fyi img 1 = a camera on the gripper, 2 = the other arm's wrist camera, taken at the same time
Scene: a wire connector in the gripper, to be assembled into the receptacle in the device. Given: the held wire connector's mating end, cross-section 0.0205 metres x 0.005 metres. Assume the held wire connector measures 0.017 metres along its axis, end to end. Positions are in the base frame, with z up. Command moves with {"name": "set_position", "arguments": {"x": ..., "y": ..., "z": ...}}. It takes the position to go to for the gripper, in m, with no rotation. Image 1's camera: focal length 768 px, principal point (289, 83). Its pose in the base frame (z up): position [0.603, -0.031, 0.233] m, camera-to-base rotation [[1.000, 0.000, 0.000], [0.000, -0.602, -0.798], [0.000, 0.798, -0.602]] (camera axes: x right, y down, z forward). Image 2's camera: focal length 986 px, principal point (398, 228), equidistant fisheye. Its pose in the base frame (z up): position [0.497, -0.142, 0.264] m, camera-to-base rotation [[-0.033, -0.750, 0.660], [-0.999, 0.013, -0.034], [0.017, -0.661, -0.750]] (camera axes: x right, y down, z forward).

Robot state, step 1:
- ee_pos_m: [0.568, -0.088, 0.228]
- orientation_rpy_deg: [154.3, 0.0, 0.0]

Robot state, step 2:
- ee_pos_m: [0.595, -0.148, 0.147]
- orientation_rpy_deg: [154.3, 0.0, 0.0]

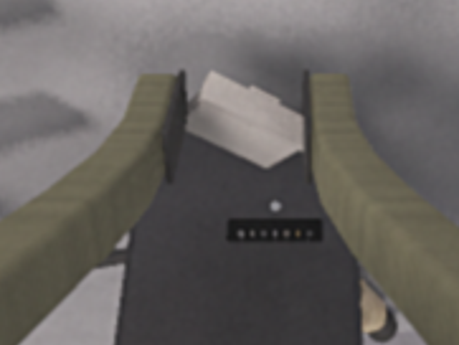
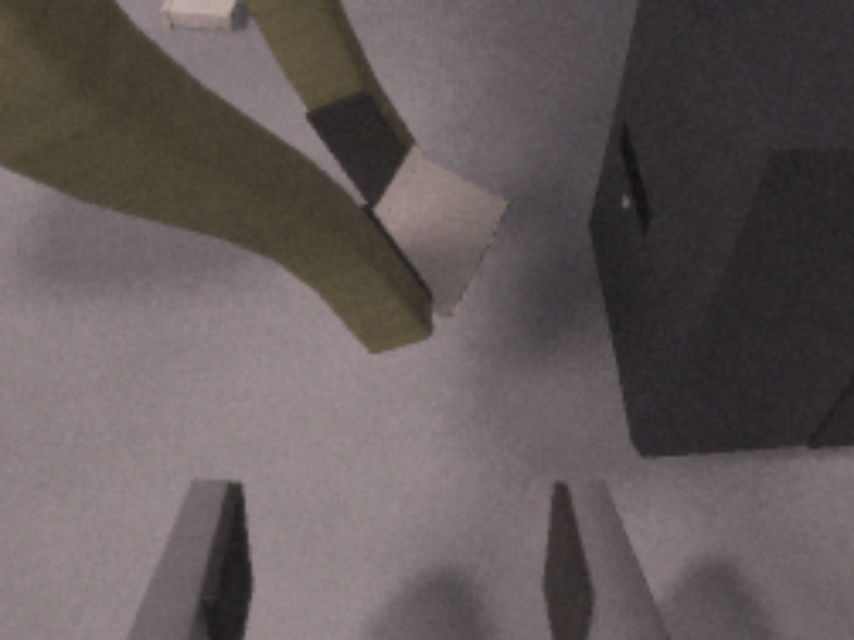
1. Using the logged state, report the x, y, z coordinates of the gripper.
[0.595, -0.148, 0.147]

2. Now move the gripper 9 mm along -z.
{"name": "set_position", "arguments": {"x": 0.595, "y": -0.148, "z": 0.138}}

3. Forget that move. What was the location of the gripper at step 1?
[0.568, -0.088, 0.228]
